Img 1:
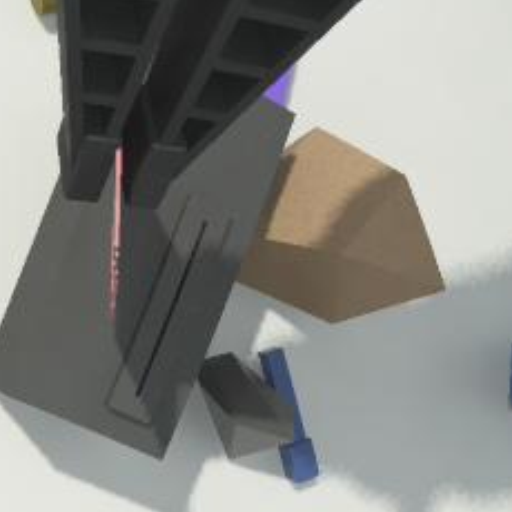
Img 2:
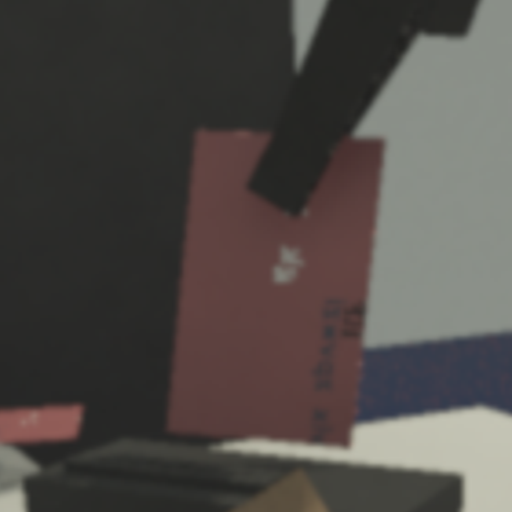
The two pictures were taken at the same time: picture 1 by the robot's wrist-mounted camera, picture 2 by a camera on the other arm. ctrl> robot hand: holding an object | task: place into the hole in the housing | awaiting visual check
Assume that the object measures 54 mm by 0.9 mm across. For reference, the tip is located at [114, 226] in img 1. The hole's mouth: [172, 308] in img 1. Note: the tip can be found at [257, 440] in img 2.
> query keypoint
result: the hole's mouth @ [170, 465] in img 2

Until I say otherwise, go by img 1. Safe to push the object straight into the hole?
Not yet. Tilt the object's rear end 8.2° toward the bottom of the picture and 14.7° away from the viewer, pivoting on its tip. Twist it 18.8° clockwise, as seen from its rear end. Shift the object 24.2 mm toward the bottom of the picture and 14.4 mm away from the viewer. Then push it straight in.
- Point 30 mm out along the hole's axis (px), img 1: [213, 309]
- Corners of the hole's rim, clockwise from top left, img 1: [202, 224], [206, 225], [140, 393], [136, 392]
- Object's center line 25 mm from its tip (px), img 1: [115, 207]
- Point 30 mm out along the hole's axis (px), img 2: [163, 357]
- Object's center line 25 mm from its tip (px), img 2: [266, 352]
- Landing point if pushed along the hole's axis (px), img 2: [258, 449]
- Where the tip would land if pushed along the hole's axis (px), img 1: [111, 227]
